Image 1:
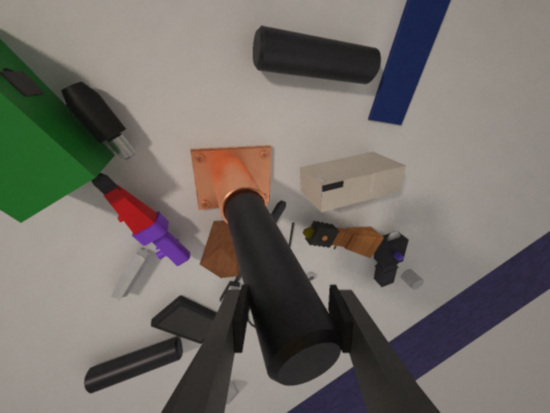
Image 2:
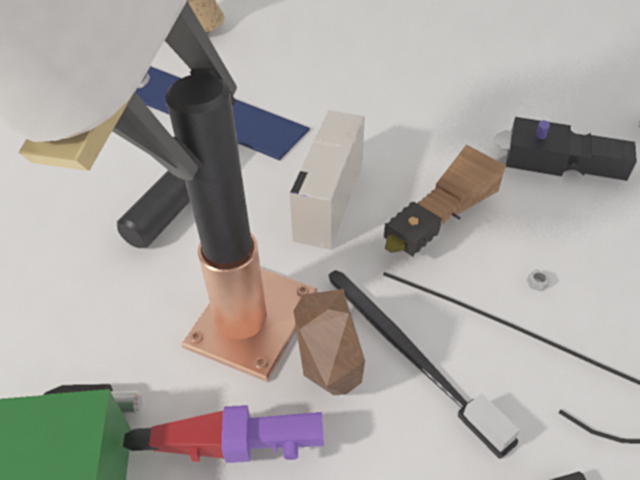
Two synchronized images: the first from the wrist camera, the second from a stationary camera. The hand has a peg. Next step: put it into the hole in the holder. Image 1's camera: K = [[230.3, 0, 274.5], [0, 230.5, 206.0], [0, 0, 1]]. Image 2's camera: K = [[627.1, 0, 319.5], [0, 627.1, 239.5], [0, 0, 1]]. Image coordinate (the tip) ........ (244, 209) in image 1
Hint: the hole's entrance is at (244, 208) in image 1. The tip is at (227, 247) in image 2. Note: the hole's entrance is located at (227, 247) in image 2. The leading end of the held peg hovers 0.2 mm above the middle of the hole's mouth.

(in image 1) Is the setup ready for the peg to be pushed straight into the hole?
Yes. It's lined up and straight, so push it straight in.

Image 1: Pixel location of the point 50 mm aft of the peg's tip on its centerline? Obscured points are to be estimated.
(273, 276)

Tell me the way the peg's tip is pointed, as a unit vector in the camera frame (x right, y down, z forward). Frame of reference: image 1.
[-0.31, -0.47, 0.82]

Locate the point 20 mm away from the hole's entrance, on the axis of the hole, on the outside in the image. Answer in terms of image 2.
(221, 215)

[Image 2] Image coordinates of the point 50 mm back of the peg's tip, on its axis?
(210, 158)

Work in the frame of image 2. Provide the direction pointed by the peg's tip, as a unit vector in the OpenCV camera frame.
[0.01, 0.65, 0.76]

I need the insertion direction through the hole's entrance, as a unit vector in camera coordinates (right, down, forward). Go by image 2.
[0.01, 0.66, 0.75]

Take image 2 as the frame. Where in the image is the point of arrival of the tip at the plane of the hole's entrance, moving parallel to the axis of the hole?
(227, 247)

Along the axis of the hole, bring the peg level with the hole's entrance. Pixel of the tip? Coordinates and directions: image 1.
(244, 208)
